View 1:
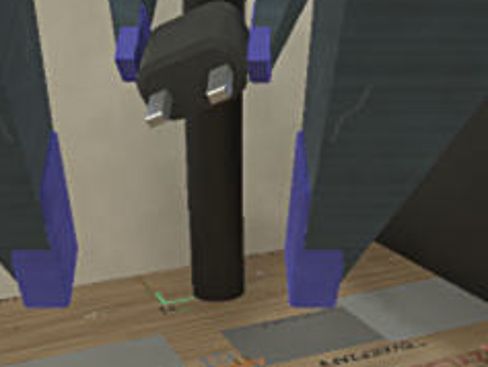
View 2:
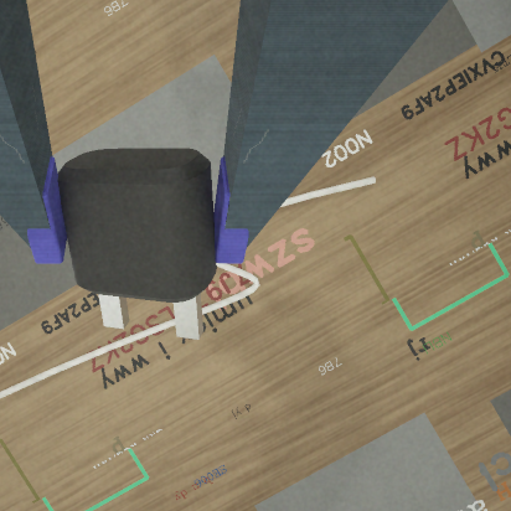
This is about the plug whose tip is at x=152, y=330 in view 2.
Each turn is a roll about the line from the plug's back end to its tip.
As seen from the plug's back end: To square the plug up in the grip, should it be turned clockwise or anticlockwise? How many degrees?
21.3 deg anticlockwise
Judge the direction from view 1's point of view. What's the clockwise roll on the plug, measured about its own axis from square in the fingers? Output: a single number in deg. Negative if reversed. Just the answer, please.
-21.3
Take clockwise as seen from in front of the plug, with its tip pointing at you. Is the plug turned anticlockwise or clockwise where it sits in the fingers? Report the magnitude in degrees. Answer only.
21.3 deg anticlockwise
